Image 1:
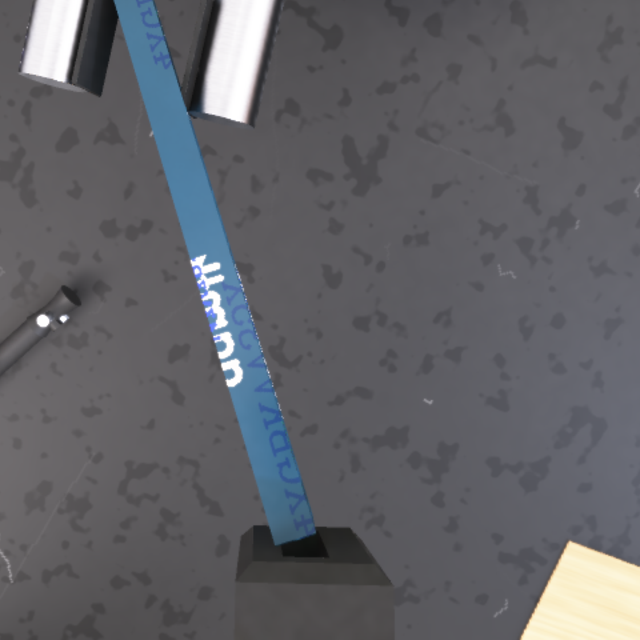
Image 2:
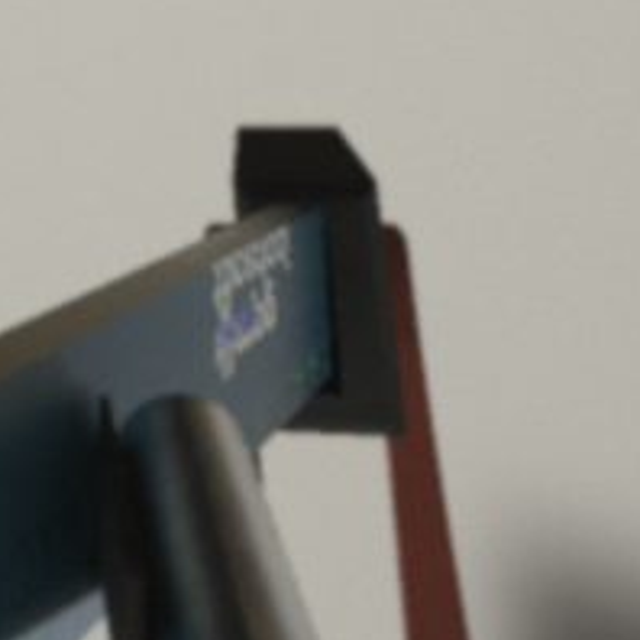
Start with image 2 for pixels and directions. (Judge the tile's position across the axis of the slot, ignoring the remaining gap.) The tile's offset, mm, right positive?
-1 mm
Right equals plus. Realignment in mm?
1 mm
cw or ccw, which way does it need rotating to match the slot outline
ccw
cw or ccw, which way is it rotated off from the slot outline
cw
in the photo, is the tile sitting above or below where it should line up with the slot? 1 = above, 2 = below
1
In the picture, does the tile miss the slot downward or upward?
It misses upward in the picture.
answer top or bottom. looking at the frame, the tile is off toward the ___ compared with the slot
top
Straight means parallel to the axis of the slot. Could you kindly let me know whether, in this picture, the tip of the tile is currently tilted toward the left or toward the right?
The tip is tilted toward the right.
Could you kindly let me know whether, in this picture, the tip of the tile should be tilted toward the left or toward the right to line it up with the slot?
The tip should be tilted toward the left.
